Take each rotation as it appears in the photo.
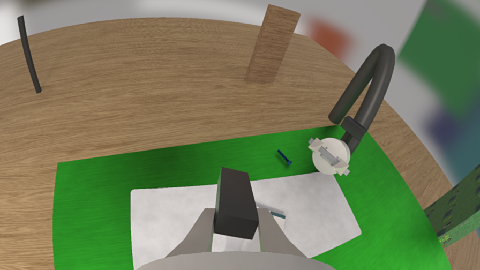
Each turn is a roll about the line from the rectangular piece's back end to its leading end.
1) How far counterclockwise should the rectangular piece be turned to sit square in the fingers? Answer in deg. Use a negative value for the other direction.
+15
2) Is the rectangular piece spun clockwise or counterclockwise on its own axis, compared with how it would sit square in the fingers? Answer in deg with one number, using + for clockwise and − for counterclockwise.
+15
